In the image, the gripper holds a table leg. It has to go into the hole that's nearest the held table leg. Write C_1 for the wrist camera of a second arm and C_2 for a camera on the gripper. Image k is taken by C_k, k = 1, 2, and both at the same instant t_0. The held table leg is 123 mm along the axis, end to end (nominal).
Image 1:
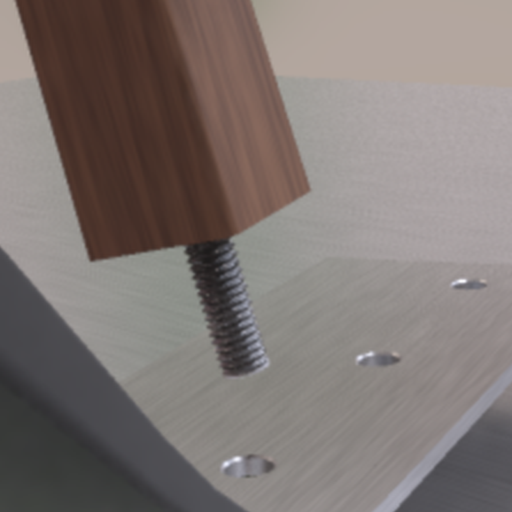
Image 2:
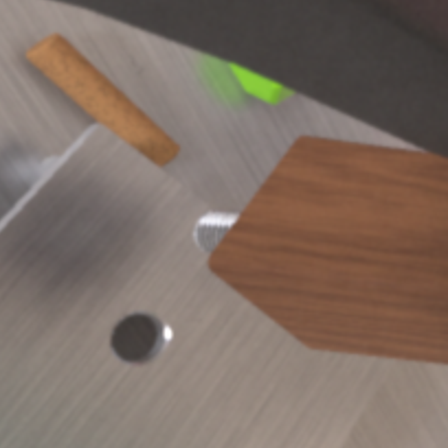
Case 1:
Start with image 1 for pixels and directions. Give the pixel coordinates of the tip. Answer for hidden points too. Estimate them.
(246, 370)
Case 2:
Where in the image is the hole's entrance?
(248, 465)
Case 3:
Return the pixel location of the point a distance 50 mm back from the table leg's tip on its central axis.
(143, 29)
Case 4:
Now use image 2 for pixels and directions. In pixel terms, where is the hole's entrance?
(140, 338)
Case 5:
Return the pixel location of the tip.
(214, 231)
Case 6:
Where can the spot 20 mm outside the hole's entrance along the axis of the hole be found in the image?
(194, 347)
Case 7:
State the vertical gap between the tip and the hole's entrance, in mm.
24.5 mm
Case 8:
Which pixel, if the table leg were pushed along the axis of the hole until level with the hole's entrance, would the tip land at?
(147, 230)
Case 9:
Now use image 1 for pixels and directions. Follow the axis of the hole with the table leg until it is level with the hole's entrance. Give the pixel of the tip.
(262, 511)
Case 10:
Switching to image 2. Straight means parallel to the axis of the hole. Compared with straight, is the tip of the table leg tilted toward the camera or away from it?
The tip is tilted 10° toward the camera.
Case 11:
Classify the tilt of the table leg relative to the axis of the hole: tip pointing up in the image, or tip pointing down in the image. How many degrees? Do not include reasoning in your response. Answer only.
Up, 3°
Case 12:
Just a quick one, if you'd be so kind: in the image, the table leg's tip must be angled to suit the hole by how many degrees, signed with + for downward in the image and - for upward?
+3°
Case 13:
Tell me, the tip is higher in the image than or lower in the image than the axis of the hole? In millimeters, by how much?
Higher, 20.1 mm
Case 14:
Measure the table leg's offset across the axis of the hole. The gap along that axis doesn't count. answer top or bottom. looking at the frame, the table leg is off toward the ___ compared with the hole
top
